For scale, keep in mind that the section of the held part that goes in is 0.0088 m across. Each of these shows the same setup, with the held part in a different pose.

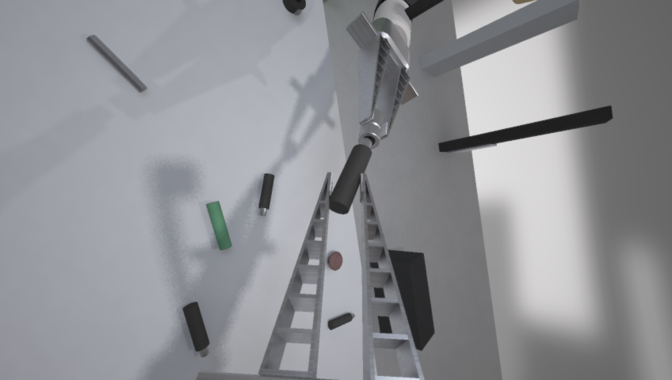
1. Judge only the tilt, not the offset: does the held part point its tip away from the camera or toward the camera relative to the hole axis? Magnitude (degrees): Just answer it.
Toward, 3°
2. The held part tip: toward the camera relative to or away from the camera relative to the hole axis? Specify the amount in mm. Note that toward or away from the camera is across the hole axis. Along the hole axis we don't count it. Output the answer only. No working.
Toward, 4.0 mm
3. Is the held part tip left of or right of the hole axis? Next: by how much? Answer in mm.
Left, 1.7 mm
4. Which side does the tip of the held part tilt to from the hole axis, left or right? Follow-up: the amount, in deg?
Right, 9°

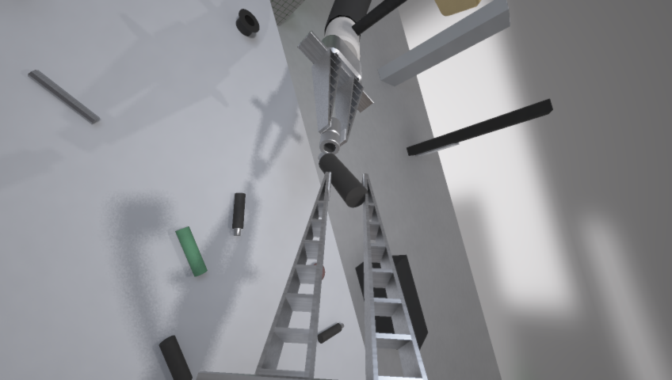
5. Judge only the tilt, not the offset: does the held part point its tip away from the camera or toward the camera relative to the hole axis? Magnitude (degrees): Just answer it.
Away, 20°
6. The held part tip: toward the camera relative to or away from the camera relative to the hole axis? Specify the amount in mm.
Toward, 0.1 mm
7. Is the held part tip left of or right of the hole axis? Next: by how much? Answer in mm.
Left, 4.0 mm
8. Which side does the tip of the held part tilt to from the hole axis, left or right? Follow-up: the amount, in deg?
Left, 22°
